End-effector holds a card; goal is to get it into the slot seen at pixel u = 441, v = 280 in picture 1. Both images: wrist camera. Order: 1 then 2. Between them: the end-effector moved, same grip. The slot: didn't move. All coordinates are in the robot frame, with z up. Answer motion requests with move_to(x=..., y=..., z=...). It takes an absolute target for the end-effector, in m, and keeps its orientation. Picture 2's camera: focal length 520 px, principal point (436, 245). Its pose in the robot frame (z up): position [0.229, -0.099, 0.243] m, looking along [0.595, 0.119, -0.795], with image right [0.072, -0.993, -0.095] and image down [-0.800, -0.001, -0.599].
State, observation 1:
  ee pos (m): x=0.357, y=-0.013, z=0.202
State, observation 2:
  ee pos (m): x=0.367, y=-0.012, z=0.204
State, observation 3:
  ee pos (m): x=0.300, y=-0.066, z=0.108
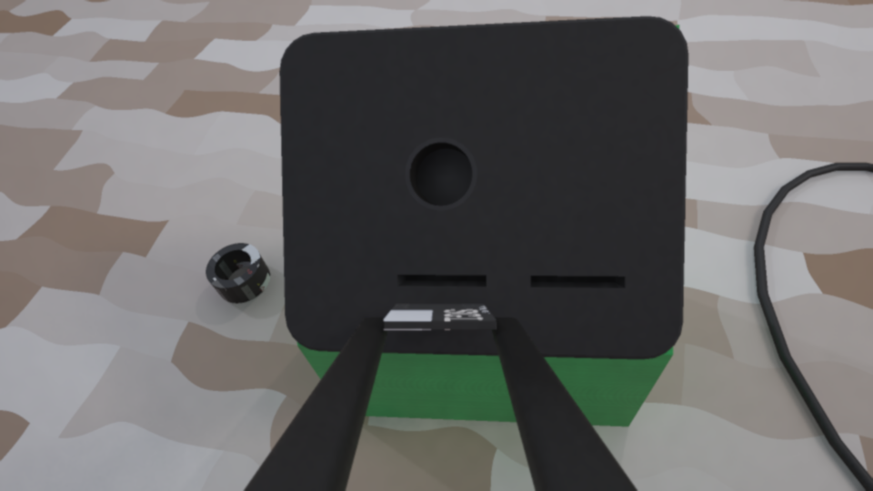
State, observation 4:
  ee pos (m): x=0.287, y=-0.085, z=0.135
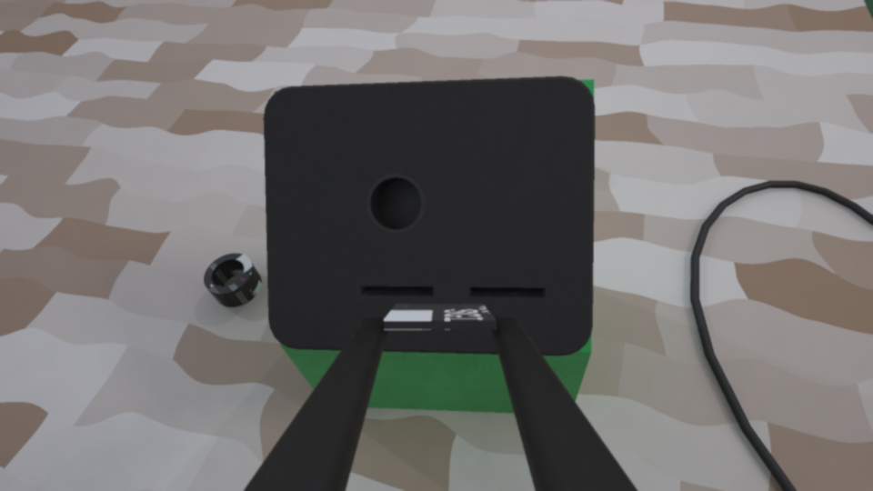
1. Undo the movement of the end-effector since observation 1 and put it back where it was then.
move_to(x=0.357, y=-0.013, z=0.202)
